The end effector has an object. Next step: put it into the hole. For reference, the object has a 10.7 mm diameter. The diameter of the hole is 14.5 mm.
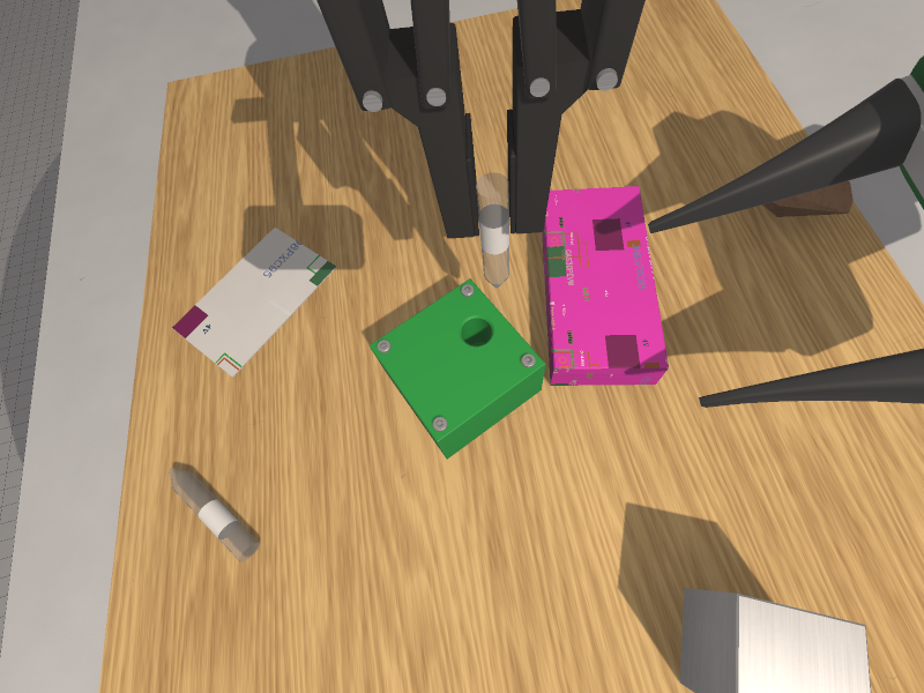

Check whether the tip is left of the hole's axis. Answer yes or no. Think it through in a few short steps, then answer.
Tip at [497, 285], hole at [476, 330]
Gap along the axis ≈ 19.7 mm
Pushed straight in, it lands at [498, 307]
Its miss has a component of 24.1 px right
Scale that way ≈ 2.14 px/mm
Offset = 24.1 / 2.14 = 11.3 mm
So: no
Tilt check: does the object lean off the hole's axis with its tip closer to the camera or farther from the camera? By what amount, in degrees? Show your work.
Tip at [497, 285]
50 mm back along its center line: [493, 208]
If it were straight, that would be at [493, 208]
The difference has a component of 0.0 px closer to the camera
At about 2.3 px/mm, that's 0.0 / 2.3 = 0.0 mm
Its back end leans asin(0.0 / 50) = 0° that way
So: 0°
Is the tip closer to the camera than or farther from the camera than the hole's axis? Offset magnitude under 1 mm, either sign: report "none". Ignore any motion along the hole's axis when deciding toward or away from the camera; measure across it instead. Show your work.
Tip at [497, 285], hole at [476, 330]
Gap along the axis ≈ 19.7 mm
Pushed straight in, it lands at [498, 307]
Its miss has a component of 21.3 px farther from the camera
Scale that way ≈ 1.89 px/mm
Offset = 21.3 / 1.89 = 11.3 mm
So: farther
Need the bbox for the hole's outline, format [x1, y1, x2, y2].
[460, 317, 491, 345]
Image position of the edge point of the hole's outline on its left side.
[460, 332]
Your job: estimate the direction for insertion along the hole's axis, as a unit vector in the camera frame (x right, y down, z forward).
[0.09, 0.41, 0.91]
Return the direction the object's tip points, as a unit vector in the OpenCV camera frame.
[0.09, 0.41, 0.91]
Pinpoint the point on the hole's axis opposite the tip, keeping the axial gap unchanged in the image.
[473, 310]
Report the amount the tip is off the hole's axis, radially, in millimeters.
15.9 mm
